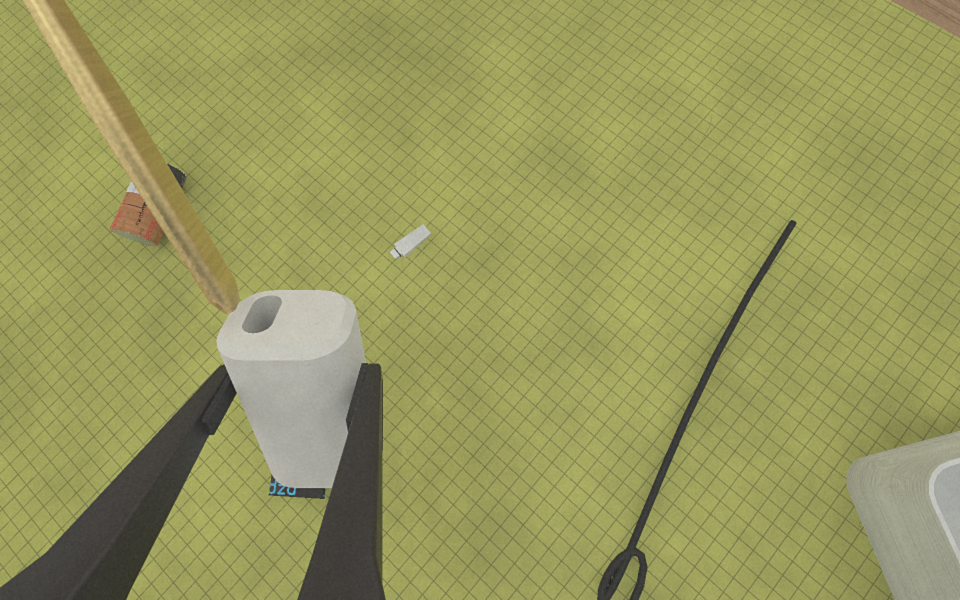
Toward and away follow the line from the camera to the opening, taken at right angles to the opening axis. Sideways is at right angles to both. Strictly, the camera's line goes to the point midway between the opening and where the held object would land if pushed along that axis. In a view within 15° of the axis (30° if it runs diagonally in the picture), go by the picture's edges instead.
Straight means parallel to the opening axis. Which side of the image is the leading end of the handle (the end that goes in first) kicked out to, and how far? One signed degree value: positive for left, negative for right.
-10°
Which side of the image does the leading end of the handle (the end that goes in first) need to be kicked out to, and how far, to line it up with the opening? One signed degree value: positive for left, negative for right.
10°
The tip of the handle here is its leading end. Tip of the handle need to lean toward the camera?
No
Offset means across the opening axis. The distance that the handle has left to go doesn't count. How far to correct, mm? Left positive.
-5.0 mm
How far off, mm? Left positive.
5.0 mm
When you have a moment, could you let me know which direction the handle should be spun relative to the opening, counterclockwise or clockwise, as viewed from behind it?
Clockwise
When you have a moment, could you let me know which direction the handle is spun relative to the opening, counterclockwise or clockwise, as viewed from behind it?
Counterclockwise
